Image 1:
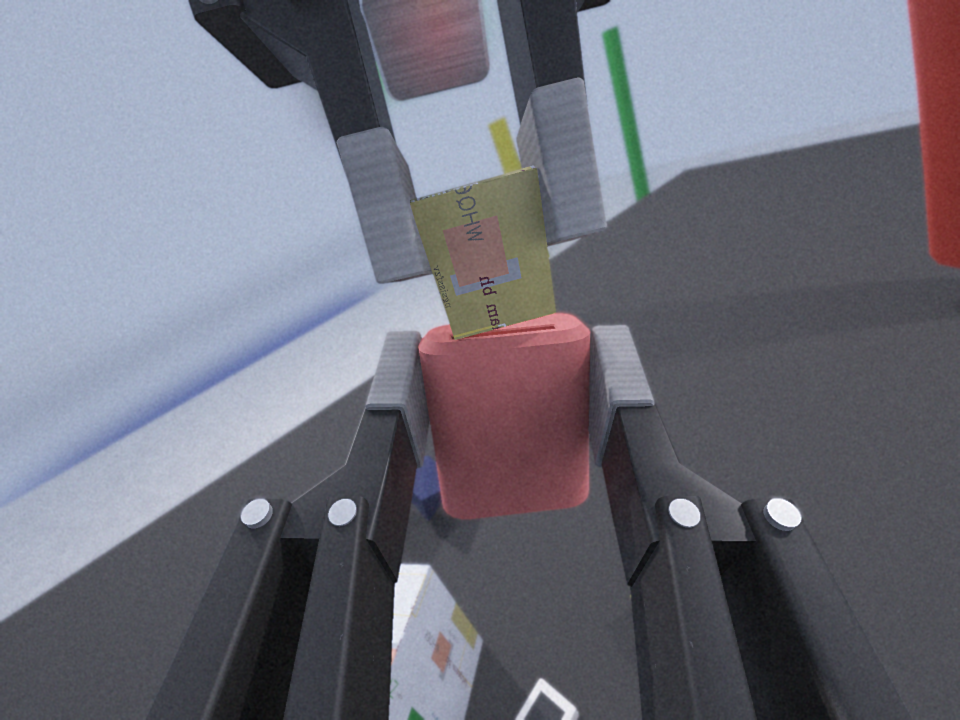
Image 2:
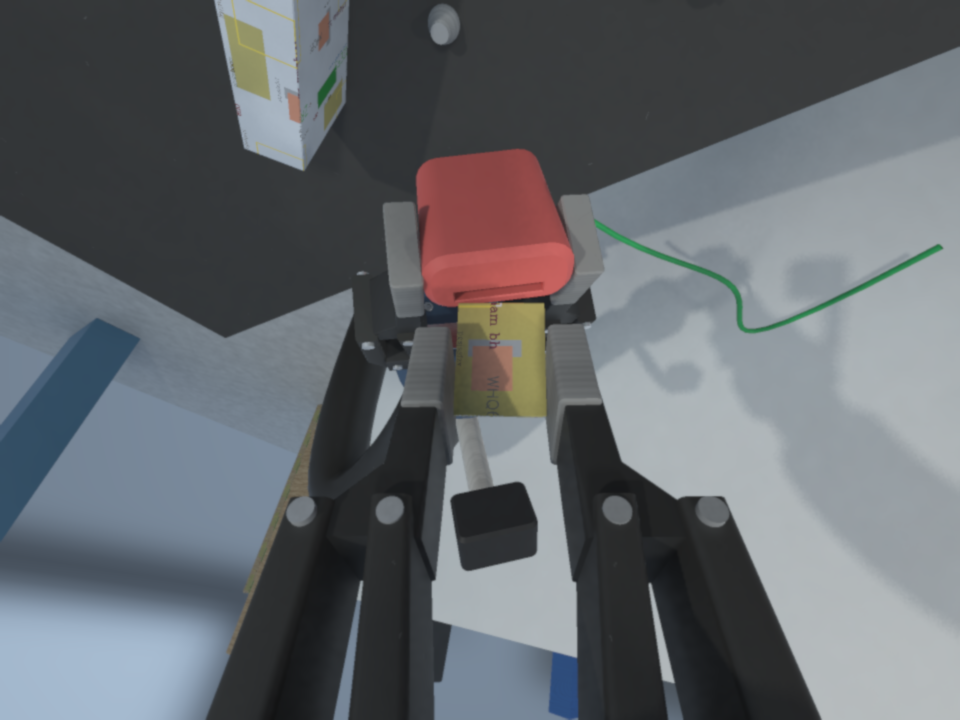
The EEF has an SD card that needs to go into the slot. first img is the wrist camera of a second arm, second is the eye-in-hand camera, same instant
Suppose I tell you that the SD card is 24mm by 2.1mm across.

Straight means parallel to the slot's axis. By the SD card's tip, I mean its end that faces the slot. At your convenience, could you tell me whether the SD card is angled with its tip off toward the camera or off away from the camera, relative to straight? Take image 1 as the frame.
Away
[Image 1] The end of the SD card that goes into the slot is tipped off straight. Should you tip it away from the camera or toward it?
toward
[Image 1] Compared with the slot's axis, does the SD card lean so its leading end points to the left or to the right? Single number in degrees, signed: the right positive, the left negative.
7
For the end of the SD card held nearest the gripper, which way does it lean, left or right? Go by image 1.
left
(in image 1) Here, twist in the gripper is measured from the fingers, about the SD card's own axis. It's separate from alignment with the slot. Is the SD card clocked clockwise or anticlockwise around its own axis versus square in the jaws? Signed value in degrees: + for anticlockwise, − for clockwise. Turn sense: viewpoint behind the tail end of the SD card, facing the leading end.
0
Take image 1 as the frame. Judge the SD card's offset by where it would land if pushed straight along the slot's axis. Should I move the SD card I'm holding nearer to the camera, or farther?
I should move it farther.
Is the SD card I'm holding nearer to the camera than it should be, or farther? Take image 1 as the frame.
It's nearer than it should be.
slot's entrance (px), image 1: (503, 331)
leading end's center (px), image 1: (504, 324)
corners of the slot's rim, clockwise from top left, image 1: (450, 335), (553, 324), (556, 328), (450, 339)
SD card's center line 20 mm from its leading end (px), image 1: (486, 244)
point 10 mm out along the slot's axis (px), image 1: (500, 290)
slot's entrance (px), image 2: (499, 292)
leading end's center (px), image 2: (501, 304)
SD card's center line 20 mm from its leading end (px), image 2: (500, 372)
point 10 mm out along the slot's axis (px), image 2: (504, 318)
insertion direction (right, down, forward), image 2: [-0.12, -0.81, 0.58]
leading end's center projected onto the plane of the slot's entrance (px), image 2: (499, 298)
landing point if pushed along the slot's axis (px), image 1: (505, 334)
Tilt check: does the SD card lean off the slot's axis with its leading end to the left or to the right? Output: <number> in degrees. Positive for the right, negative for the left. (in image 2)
11
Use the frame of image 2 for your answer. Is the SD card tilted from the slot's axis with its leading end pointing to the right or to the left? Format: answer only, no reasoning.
right
